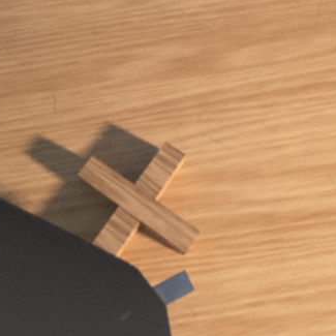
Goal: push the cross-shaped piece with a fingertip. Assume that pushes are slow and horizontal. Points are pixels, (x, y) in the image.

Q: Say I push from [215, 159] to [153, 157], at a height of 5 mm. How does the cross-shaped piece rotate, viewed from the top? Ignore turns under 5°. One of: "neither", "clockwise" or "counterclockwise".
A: counterclockwise

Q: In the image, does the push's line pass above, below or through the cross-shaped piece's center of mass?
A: Above it

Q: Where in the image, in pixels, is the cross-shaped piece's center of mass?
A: [137, 205]

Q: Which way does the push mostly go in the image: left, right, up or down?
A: left
